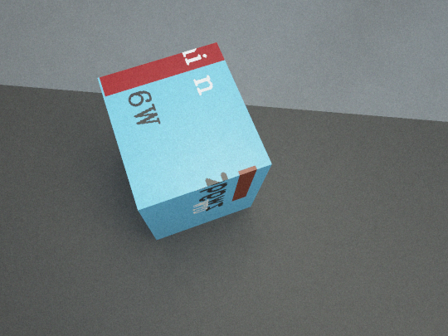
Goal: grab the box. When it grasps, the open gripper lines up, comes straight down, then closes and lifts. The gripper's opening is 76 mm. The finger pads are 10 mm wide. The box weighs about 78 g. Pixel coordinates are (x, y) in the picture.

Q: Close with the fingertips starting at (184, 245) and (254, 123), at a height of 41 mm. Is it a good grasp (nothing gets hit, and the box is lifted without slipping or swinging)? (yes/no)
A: no
